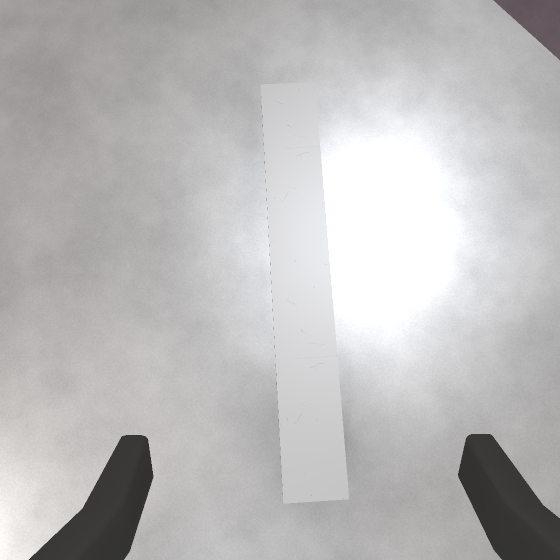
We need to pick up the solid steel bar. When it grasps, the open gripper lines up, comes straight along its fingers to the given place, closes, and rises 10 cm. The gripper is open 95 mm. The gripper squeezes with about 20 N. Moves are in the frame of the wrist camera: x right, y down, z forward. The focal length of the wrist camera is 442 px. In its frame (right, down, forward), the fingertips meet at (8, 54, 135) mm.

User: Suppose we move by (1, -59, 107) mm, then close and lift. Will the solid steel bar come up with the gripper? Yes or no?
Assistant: Yes
